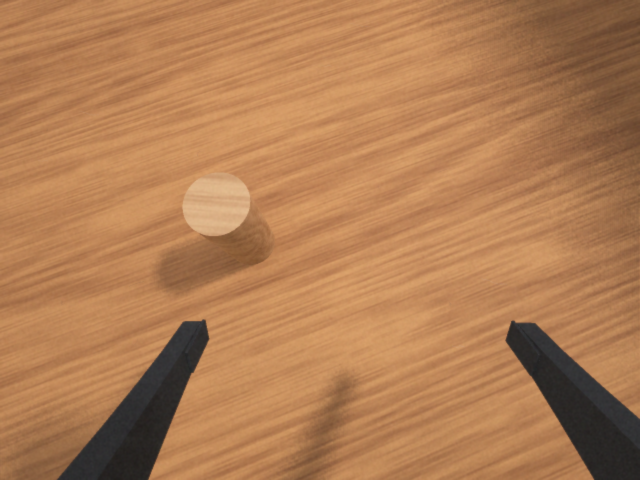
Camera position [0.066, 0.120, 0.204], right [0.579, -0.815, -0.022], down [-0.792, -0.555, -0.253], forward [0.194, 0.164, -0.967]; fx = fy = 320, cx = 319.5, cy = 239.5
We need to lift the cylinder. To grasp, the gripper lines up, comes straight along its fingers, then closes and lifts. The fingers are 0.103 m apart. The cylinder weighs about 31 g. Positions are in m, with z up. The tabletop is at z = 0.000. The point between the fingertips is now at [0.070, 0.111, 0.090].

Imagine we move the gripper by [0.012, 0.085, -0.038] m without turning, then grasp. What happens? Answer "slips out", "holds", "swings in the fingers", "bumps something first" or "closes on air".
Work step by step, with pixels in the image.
Open fingertips: [124, 209] and [324, 208]
Their height above the table: 0.052 m
Way in: clear.
The fingers overlap it by 0.027 m from their tips.
Width at the pads: 0.030 m
Once gripped, the pads press on it head-on.
Weight: about 31 g
Center of mass: [237, 226]
The pads can hold that.
Answer: holds

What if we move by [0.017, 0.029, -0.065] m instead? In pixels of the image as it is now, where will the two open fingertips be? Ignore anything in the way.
[229, 272] and [411, 272]

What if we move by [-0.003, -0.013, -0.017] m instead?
[243, 355] and [510, 357]
